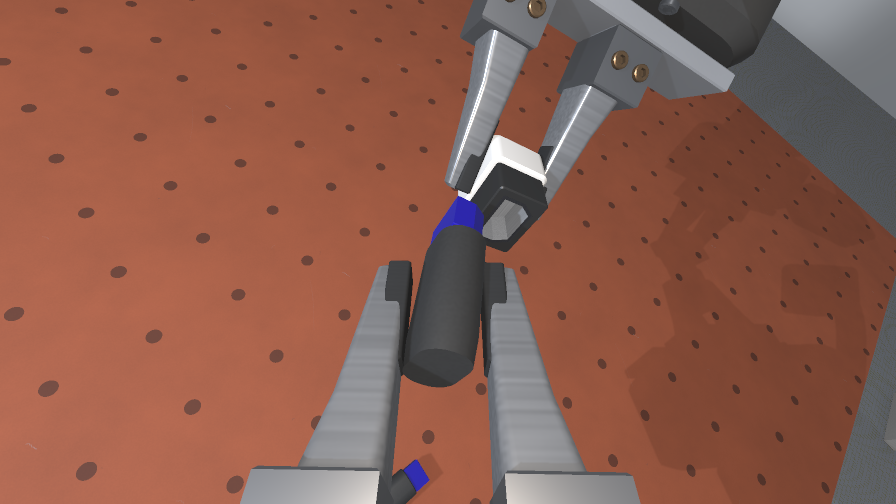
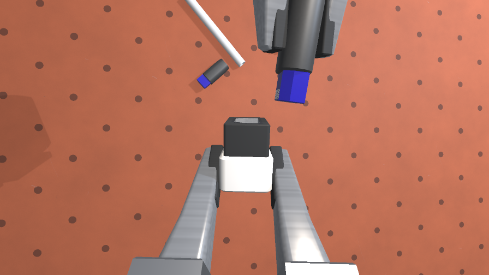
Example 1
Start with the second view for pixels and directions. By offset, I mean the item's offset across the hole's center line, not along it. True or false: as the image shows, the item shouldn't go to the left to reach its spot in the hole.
False
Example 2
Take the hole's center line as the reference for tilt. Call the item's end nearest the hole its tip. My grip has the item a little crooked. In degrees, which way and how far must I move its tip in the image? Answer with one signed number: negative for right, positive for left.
-6.0°
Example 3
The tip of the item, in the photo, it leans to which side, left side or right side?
left
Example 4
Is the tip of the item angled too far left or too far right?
Too far left
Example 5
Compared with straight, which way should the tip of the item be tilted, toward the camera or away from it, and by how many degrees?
Away from the camera, 2.5°
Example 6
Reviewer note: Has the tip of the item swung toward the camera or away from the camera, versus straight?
The tip has swung 2.5° toward the camera.
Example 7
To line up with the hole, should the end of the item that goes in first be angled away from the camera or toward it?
away
